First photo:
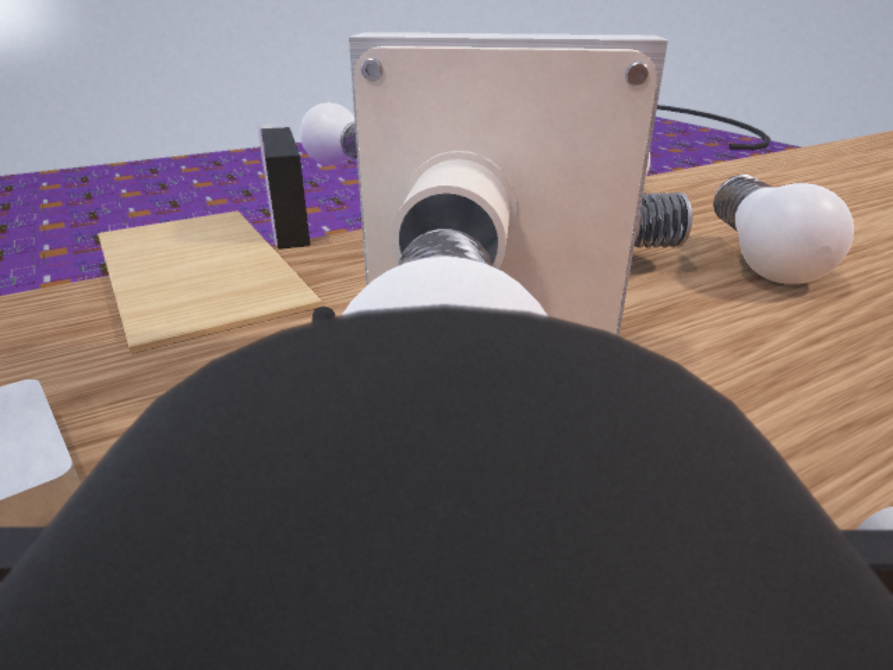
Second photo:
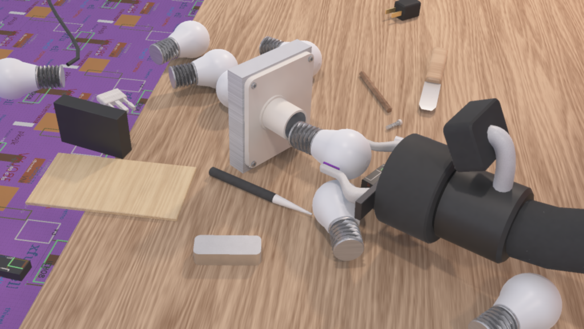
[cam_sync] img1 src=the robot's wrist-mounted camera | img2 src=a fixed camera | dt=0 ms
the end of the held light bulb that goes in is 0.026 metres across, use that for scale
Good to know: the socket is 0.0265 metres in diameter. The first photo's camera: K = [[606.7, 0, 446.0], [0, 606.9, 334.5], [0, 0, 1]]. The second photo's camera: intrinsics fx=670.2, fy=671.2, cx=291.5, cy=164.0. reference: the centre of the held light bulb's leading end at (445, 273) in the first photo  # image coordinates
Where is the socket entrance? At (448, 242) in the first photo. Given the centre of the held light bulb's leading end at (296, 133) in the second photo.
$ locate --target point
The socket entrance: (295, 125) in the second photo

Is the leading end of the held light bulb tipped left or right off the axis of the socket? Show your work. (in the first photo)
Leading end at (445, 273)
10 mm back along its center line: (444, 287)
If it were straight, that would be at (440, 289)
The difference has a component of 4.1 px right
At about 3.95 px/mm, that's 4.1 / 3.95 = 1.0 mm
Its tail end leans asin(1.0 / 10) = 6° that way, so its leading end points left
=> Left

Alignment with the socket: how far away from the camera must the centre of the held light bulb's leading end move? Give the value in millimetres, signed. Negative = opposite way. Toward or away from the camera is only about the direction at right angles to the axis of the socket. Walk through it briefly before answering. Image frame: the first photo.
The first photo: leading end at (445, 273), socket at (448, 242)
The second photo: leading end at (296, 133), socket at (295, 125)
Let g be the gap along the axis, d the offset away from the first photo's camera, and s the offset to the right in the first photo
s ≈ 1.7 mm
In the first photo it looks 7.9 mm out along the axis: 0.38 g + 0.93 d - 0.01 s = 7.9
In the second photo it looks 4.3 mm out along the axis: 0.83 g + 0.25 d + 0.5 s = 4.3
Solving: g = 1.8 mm, d = 7.8 mm
=> -7.8

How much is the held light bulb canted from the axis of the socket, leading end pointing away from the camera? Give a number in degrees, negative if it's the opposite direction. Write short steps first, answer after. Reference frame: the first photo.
If it were straight, the held light bulb would be seen about 25° from end-on
It's seen about 21° from end-on
Its tail end leans 25 - 21 = 4° closer to the camera, so its leading end points farther from the camera
=> +4
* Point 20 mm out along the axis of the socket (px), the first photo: (437, 273)
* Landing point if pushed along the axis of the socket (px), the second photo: (294, 132)
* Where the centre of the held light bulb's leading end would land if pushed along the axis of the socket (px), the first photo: (445, 270)
